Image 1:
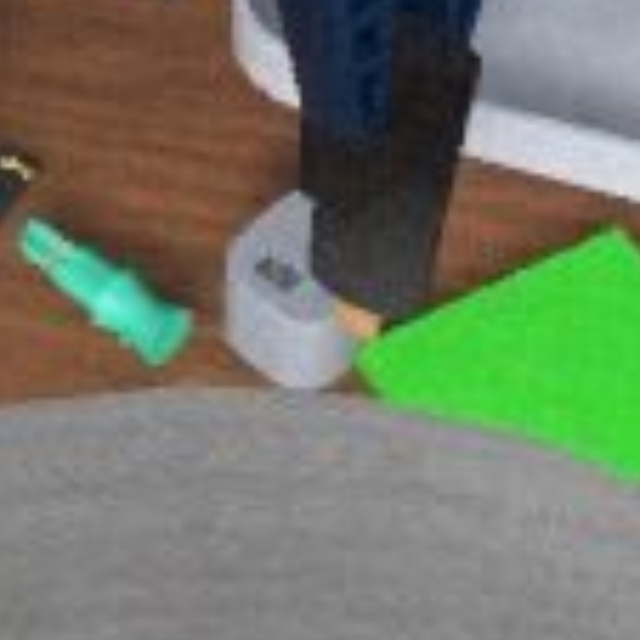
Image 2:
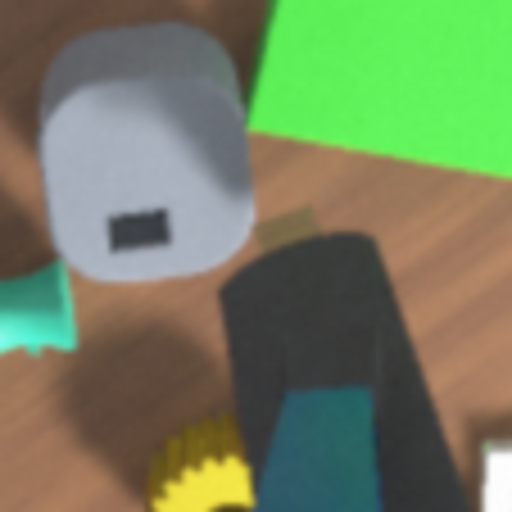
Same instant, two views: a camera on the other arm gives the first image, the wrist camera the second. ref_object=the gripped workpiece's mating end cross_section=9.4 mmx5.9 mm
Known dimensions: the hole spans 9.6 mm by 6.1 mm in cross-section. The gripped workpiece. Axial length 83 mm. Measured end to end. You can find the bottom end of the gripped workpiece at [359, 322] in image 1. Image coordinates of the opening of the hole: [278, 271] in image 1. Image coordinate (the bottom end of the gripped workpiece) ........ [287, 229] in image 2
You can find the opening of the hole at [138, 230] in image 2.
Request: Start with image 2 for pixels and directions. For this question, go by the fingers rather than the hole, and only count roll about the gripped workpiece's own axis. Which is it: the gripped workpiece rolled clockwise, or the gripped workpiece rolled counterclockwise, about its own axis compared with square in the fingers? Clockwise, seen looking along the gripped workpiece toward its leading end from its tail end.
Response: Counterclockwise

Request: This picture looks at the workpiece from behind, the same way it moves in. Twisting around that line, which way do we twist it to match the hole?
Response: Clockwise.

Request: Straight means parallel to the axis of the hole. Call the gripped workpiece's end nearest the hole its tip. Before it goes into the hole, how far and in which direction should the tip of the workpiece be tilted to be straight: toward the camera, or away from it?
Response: 4° away from the camera

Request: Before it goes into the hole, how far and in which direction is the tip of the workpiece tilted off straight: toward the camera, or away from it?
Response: 4° toward the camera

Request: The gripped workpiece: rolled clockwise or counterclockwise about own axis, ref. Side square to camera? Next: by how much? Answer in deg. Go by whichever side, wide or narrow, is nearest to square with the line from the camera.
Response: Counterclockwise, 6°

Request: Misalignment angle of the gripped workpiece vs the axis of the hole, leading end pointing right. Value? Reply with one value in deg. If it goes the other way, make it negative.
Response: -1
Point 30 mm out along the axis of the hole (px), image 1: [287, 179]
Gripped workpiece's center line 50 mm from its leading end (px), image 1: [383, 172]
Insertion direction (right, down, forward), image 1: [-0.02, 0.47, 0.88]
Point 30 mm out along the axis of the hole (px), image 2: [142, 319]
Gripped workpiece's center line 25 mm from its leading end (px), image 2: [308, 312]
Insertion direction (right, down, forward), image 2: [-0.15, -0.29, 0.95]
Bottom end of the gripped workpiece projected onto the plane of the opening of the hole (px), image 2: [284, 217]
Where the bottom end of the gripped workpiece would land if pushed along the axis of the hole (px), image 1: [357, 334]

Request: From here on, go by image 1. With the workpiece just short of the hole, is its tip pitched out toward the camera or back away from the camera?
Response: Back away from the camera
